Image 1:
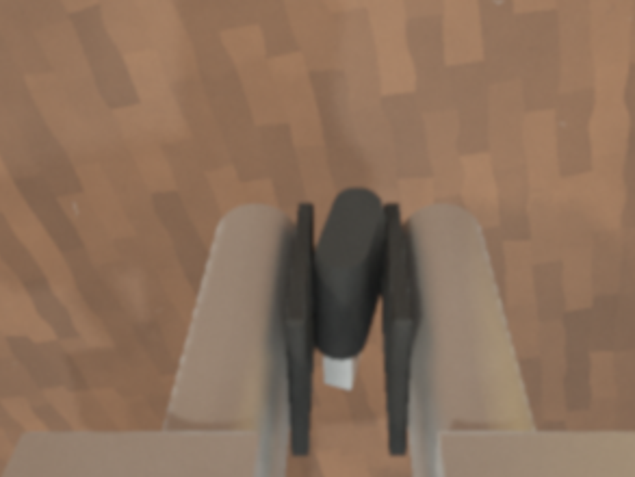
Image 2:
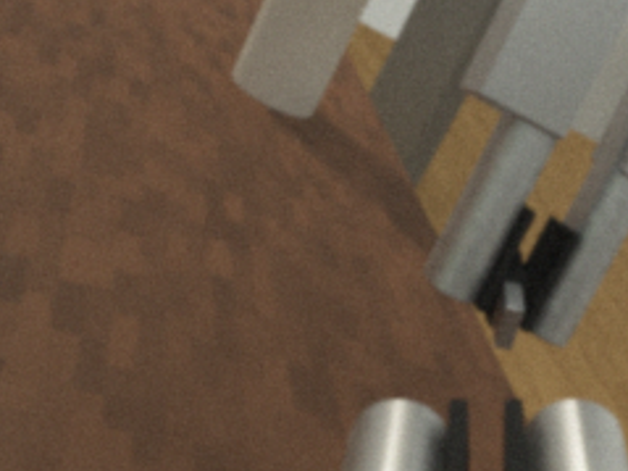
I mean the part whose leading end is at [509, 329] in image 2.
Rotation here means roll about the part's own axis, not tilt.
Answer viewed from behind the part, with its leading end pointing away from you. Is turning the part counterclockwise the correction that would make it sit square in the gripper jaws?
Yes
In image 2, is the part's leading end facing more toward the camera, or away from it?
Toward
